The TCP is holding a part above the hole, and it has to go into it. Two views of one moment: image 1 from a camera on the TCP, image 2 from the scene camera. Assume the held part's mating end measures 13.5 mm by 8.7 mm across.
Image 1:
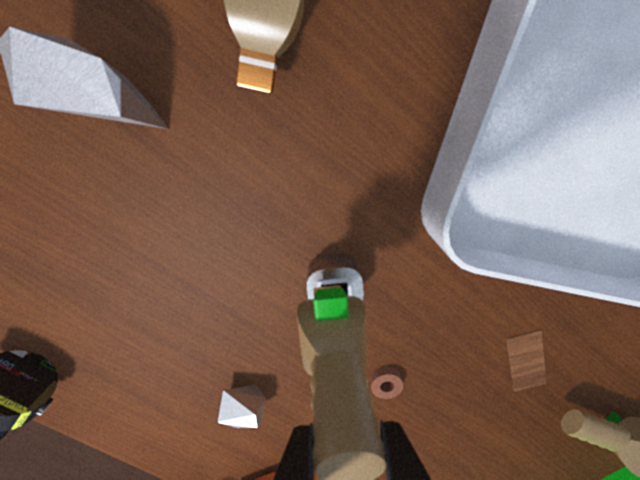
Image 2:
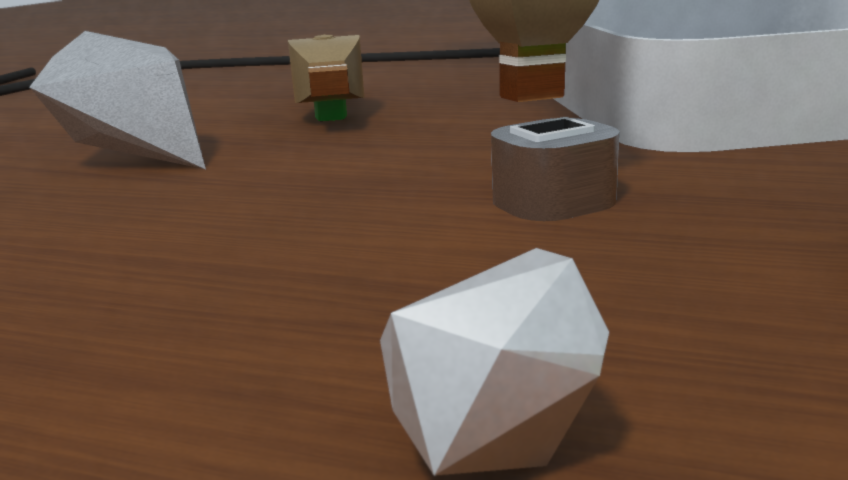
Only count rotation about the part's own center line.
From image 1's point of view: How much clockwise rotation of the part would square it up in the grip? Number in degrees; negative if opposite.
0
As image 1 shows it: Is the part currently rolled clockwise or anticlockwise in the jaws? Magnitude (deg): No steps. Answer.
0°
